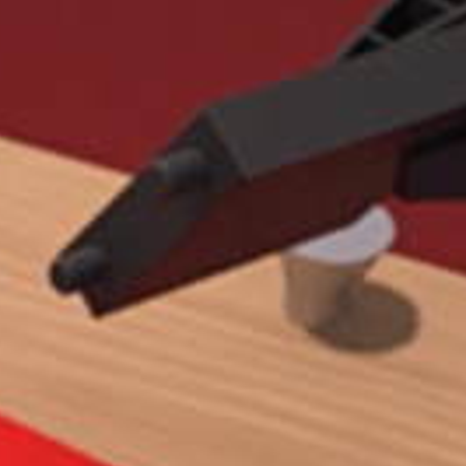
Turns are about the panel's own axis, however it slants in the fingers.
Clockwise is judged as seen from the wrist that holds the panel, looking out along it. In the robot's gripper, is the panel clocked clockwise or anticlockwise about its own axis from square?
Anticlockwise
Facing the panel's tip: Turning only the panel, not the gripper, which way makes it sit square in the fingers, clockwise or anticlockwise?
Anticlockwise
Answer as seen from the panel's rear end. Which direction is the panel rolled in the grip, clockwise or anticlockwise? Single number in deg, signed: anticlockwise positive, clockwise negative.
30
